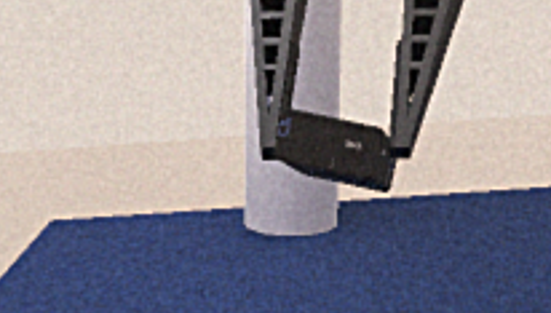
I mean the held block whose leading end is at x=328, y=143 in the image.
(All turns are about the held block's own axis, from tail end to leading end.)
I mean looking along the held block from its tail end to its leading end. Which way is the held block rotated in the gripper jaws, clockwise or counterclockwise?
counterclockwise

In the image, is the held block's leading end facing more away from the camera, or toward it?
toward
